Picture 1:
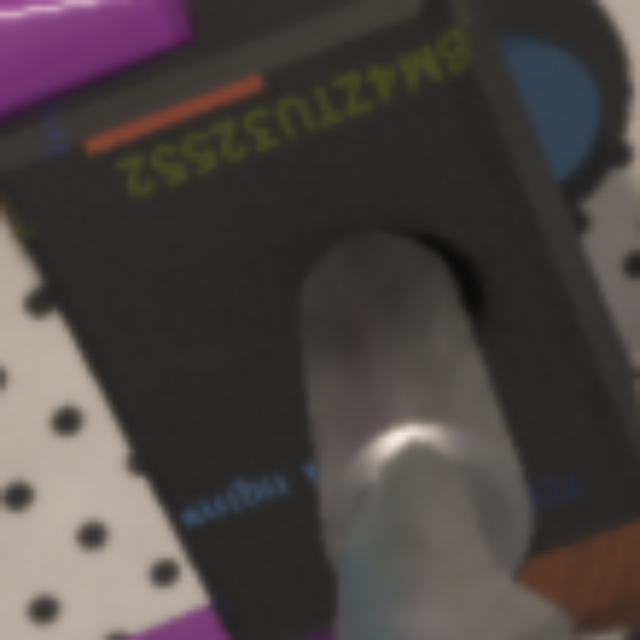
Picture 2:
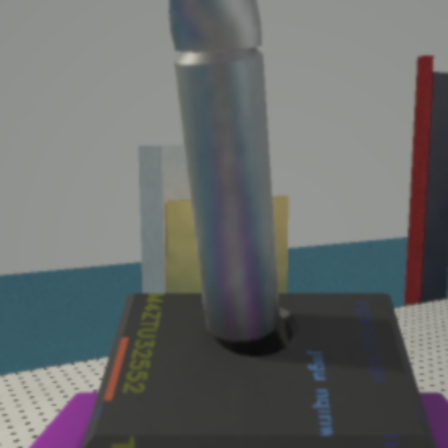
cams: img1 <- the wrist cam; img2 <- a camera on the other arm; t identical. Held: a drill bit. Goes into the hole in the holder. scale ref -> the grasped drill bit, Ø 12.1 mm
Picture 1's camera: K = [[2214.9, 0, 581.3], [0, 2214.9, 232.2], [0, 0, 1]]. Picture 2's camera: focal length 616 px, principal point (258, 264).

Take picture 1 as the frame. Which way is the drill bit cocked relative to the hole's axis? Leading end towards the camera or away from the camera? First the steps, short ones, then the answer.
If it were straight, the drill bit would be seen about 24° from end-on
It's seen about 18° from end-on
Its rear end leans 24 - 18 = 6° towards the camera, so its leading end points away from the camera
Answer: away

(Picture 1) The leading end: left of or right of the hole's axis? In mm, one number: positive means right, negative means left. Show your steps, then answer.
Leading end at (378, 306), hole at (404, 315)
Gap along the axis ≈ 1.3 mm
Pushed straight in, it lands at (379, 299)
Its miss has a component of 26.0 px left
Scale that way ≈ 13.18 px/mm
Offset = 26.0 / 13.18 = 2.0 mm
Answer: -2.0

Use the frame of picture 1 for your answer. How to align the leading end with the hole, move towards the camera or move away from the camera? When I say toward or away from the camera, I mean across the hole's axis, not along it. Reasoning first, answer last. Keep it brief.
Picture 1: leading end at (378, 306), hole at (404, 315)
Picture 2: leading end at (243, 326), hole at (255, 328)
Let g be the gap along the axis, d the offset away from picture 1's camera, and s the offset to the right in picture 1
s ≈ -2.0 mm
In picture 1 it looks -0.6 mm out along the axis: 0.41 g + 0.91 d + 0.01 s = -0.6
In picture 2 it looks 0.2 mm out along the axis: 0.78 g - 0.28 d + 0.56 s = 0.2
Solving: g = 1.3 mm, d = -1.2 mm
Answer: away

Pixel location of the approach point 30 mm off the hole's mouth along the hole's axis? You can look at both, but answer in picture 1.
(394, 510)

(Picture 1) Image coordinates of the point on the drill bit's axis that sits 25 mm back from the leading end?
(405, 421)

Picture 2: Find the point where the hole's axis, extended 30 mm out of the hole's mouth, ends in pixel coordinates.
(254, 159)

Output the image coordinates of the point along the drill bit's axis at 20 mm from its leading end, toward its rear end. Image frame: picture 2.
(232, 211)

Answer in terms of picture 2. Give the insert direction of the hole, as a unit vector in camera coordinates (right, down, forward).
[0.00, 0.84, 0.54]

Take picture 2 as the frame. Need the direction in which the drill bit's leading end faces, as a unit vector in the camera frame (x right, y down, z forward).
[0.07, 0.90, 0.42]

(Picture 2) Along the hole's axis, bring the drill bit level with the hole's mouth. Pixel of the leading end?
(243, 332)
